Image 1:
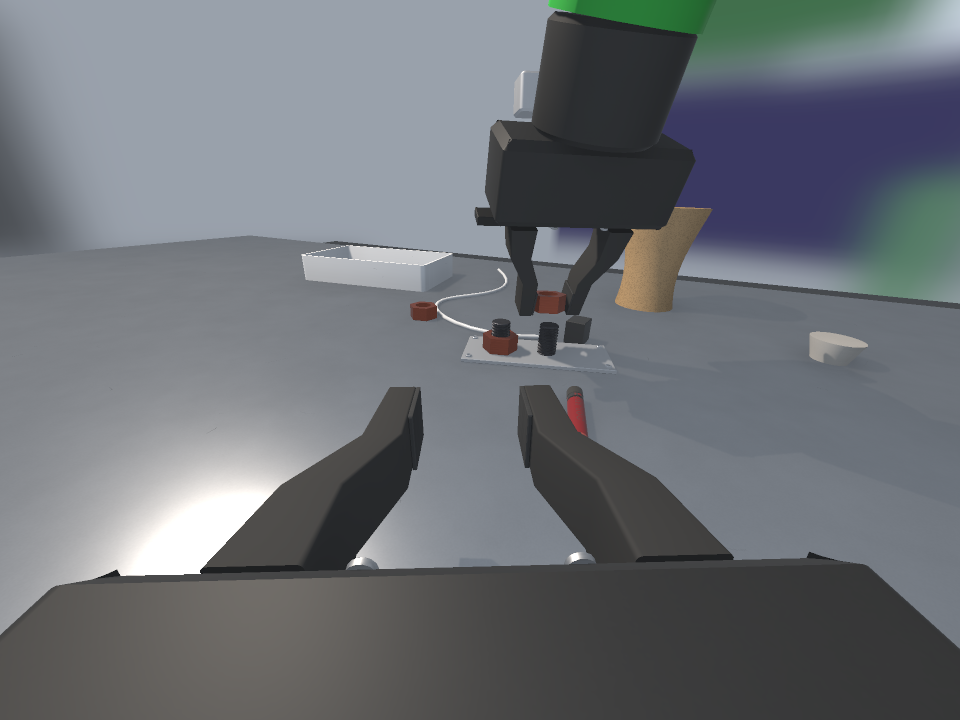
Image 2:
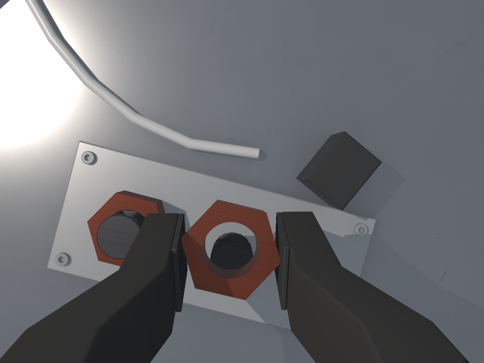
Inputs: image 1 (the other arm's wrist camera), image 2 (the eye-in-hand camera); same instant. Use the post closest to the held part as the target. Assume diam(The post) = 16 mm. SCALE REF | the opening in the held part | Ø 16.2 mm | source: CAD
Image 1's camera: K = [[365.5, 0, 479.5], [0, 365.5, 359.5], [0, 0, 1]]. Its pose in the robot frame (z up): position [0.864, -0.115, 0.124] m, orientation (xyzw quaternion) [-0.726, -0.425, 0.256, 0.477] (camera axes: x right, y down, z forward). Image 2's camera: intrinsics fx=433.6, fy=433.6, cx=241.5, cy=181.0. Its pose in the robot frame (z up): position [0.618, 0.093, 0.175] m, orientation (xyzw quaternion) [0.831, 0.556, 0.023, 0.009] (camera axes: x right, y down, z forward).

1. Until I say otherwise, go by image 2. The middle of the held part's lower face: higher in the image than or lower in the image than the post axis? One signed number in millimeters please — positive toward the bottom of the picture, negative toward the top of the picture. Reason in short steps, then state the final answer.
Leading end at [230, 244], post at [232, 266]
Gap along the axis ≈ 9.6 mm
Pushed straight on, it lands at [230, 238]
Its miss has a component of 27.4 px toward the top of the picture
Scale that way ≈ 2.93 px/mm
Offset = 27.4 / 2.93 = 9.4 mm
So: -9.4

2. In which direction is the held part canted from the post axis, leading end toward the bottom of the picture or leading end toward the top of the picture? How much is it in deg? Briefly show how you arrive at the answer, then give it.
Leading end at [230, 244]
10 mm back along its center line: [230, 248]
If it were straight, that would be at [230, 250]
The difference has a component of 1.7 px toward the top of the picture
At about 3.38 px/mm, that's 1.7 / 3.38 = 0.5 mm
Its rear end leans asin(0.5 / 10) = 3° that way, so its leading end points toward the bottom of the picture
So: down, 3 degrees
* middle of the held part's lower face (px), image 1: [546, 309]
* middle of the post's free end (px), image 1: [549, 324]
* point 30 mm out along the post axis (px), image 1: [553, 288]
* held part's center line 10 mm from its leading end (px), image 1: [547, 298]
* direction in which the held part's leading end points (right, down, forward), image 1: [-0.03, 0.93, 0.37]
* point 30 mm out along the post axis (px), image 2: [232, 292]
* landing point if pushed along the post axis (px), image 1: [545, 321]

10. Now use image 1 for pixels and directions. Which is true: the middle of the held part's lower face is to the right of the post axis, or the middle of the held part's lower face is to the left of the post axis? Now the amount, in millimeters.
left, 3.6 mm

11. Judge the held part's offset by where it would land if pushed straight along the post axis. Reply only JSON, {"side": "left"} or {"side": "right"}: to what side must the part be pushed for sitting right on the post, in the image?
{"side": "right"}

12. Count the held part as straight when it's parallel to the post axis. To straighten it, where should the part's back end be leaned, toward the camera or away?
It should be leaned toward the camera.

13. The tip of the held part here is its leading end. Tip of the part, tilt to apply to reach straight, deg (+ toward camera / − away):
-3°
